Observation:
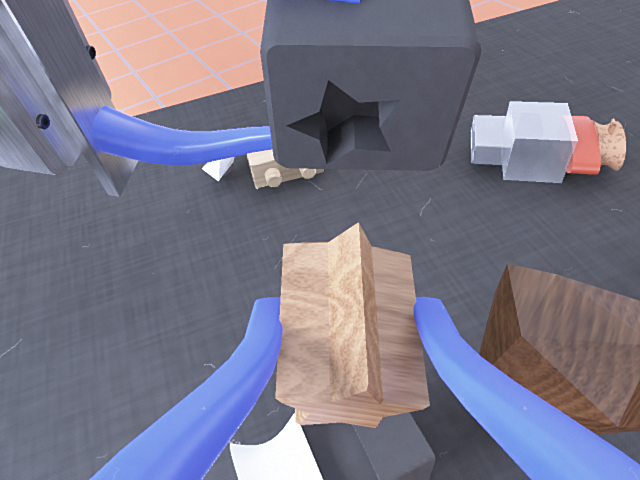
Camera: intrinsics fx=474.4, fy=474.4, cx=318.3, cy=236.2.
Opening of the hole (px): (346, 126)
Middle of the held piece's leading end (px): (343, 258)
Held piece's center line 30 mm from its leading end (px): (347, 378)
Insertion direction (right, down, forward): [0.03, -0.85, 0.53]
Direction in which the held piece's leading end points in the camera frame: [0.00, -0.82, 0.57]
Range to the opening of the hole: 13.8 cm
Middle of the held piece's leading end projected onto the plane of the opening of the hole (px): (343, 140)
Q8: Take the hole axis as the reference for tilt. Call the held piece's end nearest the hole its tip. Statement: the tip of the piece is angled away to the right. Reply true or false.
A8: false
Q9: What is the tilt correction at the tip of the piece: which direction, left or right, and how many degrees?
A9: Right, 1.6°
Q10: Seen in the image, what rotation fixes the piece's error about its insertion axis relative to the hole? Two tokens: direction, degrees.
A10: anticlockwise 27.3
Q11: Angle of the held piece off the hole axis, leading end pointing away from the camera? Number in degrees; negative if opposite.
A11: 3.0
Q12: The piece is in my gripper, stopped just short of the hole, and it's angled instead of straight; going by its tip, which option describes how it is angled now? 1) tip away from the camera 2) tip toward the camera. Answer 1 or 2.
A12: 1
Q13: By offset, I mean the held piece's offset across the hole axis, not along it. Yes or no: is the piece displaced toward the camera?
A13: No
